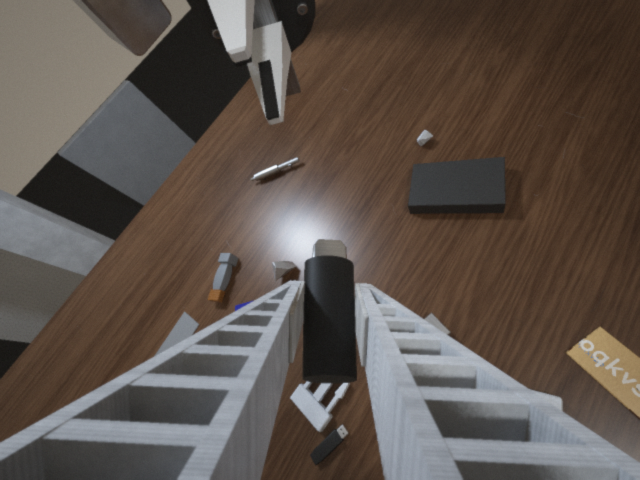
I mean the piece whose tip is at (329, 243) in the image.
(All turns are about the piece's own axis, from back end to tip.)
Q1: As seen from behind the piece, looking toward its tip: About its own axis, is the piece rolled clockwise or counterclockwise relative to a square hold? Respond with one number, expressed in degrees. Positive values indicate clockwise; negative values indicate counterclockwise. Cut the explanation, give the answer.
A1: 5
